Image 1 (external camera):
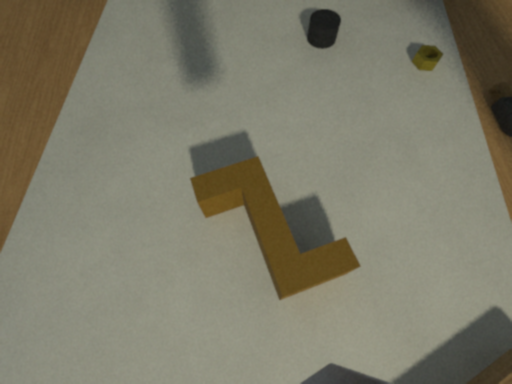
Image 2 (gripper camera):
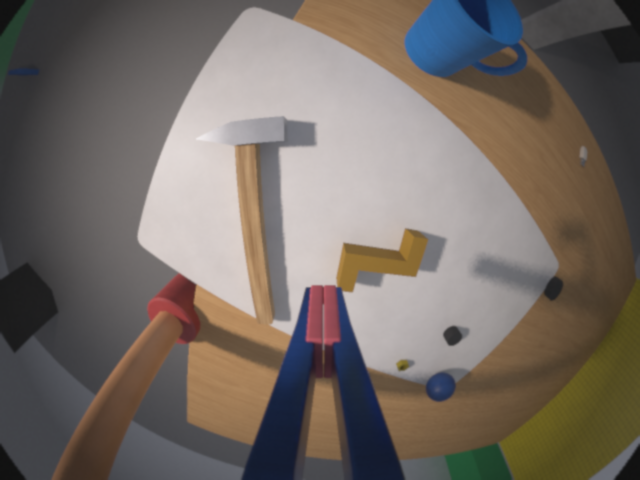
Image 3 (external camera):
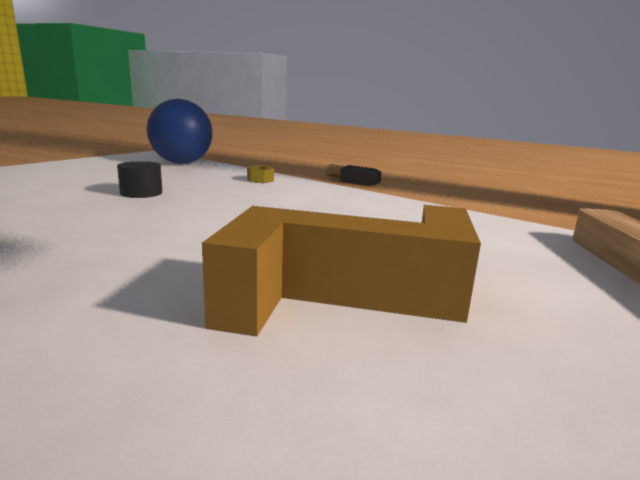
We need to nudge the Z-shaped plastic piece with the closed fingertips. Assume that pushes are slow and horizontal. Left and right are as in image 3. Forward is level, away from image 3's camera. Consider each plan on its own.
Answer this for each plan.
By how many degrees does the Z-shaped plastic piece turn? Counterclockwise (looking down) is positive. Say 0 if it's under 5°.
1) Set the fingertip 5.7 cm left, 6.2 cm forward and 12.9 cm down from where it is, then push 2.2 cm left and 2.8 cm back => 10
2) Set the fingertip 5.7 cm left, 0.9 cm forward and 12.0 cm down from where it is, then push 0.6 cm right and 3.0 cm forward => 19
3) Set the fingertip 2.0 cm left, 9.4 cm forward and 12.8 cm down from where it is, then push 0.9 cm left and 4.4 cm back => -21
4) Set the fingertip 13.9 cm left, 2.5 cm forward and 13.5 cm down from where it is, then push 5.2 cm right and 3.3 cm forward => -13
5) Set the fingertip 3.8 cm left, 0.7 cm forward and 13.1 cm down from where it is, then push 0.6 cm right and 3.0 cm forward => 26
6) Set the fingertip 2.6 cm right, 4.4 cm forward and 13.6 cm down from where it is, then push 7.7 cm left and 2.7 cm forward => 33
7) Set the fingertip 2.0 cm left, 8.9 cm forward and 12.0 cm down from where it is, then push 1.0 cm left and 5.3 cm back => -31
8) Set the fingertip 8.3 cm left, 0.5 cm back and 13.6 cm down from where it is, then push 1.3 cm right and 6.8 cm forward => -41
